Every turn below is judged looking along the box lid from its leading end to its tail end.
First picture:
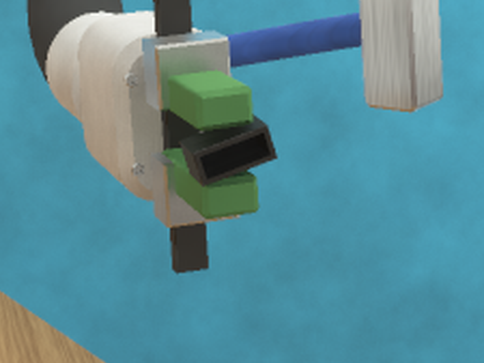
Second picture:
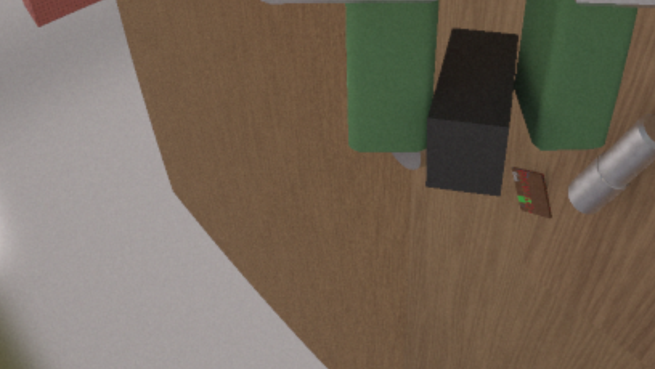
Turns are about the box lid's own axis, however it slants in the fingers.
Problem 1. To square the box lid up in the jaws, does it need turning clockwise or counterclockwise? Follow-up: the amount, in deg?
clockwise, 14 deg

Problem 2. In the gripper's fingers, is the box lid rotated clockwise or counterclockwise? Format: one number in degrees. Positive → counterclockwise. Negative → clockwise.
14
